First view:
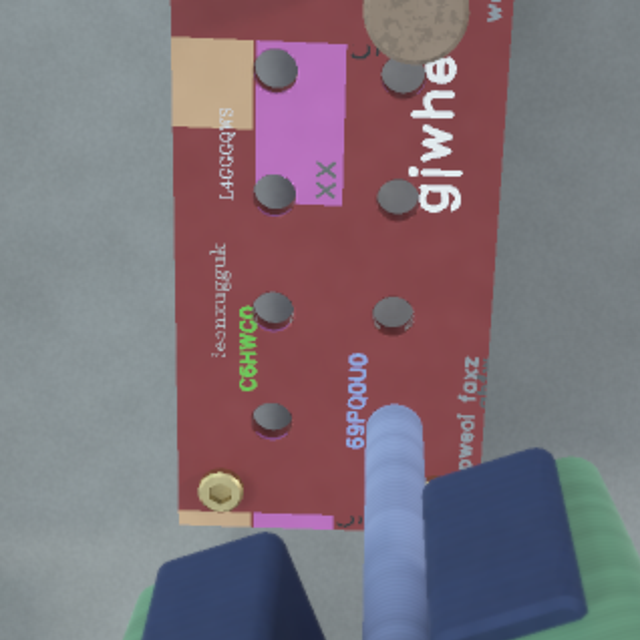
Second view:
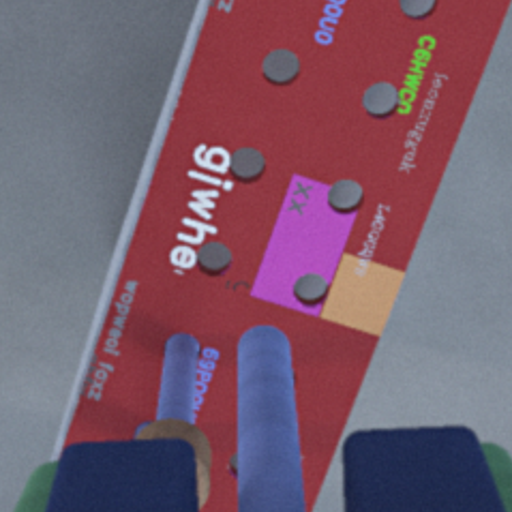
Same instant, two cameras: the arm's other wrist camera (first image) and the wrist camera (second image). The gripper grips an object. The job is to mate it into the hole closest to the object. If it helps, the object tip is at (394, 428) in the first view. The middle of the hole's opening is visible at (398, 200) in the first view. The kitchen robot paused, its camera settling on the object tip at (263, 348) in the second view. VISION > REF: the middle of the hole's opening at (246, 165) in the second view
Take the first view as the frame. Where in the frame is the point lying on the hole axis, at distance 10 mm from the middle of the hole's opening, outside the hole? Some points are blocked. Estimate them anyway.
(399, 226)
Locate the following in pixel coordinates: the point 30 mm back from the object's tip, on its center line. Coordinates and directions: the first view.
(397, 607)
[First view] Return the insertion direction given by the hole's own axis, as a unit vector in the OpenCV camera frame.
[-0.02, -0.44, 0.90]
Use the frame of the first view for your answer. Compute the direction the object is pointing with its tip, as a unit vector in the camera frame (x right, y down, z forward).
[-0.02, -0.44, 0.90]
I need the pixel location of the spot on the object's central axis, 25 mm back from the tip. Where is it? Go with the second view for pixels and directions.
(270, 486)
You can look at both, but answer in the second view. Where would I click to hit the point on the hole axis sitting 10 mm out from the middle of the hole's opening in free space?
(247, 185)
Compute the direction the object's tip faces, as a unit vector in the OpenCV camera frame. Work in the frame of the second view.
[0.00, -0.25, 0.97]
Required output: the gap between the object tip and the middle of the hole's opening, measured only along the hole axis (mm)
64.2 mm
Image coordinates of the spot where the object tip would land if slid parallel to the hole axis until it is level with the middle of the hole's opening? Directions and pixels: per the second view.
(255, 162)
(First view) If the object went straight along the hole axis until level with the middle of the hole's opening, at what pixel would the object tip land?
(389, 206)
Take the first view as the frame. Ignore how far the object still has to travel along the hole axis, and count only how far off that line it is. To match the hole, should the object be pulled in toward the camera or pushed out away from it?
Pulled in
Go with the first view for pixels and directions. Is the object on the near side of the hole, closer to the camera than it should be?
No
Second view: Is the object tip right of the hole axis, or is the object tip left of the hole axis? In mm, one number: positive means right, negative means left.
+1.1
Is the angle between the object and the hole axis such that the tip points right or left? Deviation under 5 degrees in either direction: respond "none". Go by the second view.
none
